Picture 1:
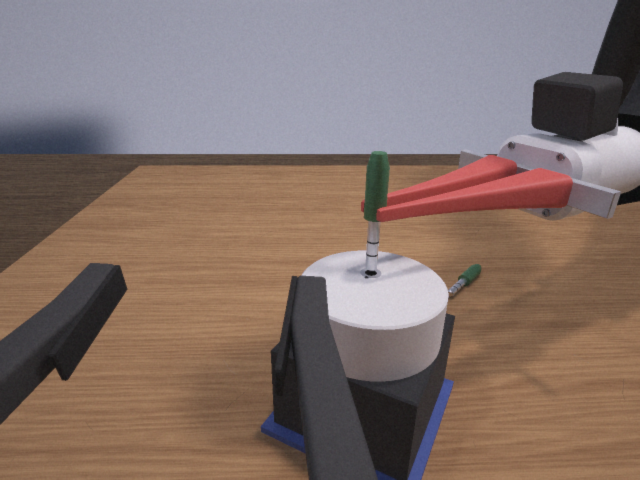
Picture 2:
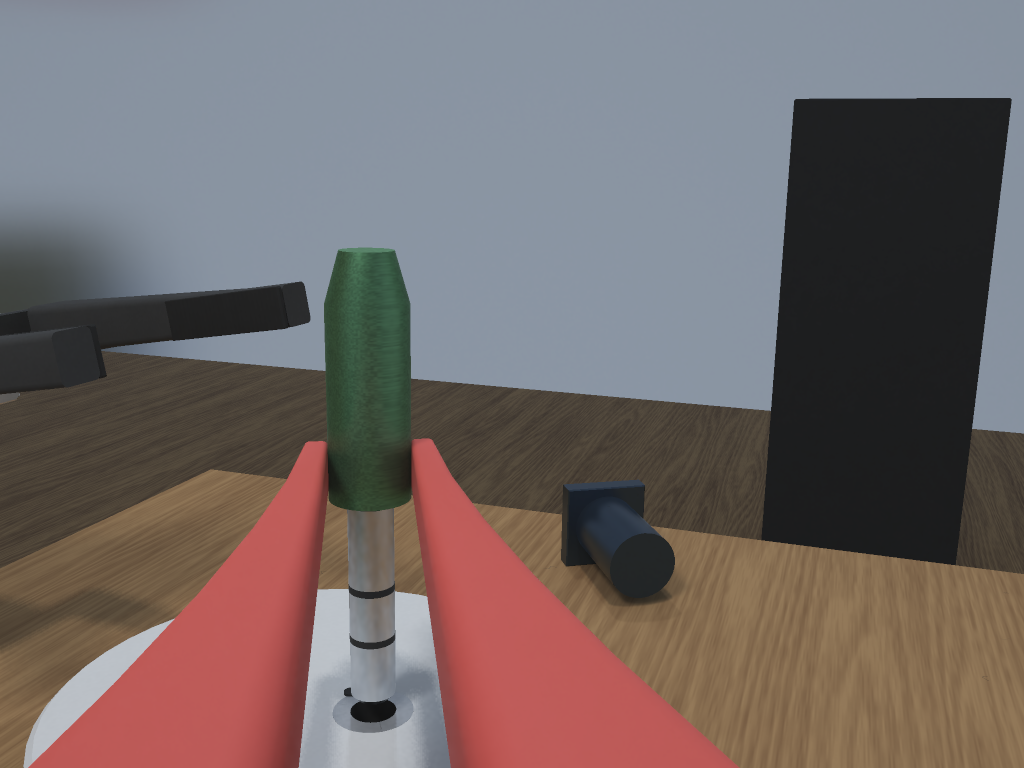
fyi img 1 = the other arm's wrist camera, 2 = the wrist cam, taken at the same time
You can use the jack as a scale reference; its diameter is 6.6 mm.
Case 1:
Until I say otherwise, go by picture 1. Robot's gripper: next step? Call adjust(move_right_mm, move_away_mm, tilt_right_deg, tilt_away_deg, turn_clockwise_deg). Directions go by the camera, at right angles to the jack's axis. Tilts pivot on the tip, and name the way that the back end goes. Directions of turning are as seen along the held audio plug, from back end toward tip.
adjust(0.0, -0.1, 0, 0, 0)
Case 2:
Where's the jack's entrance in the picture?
(370, 272)
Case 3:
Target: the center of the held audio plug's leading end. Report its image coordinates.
(371, 269)
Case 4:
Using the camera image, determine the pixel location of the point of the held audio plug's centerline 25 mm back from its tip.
(374, 226)
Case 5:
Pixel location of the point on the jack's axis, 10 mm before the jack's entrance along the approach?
(371, 256)
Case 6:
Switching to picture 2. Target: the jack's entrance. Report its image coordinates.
(373, 710)
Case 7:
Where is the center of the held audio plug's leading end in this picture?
(373, 696)
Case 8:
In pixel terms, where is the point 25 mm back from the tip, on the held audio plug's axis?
(371, 531)
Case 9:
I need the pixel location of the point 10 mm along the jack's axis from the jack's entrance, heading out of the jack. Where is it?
(372, 646)
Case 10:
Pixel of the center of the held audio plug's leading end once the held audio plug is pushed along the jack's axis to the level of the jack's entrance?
(373, 710)
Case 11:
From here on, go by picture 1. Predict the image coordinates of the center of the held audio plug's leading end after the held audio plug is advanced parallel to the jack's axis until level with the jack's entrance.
(370, 272)
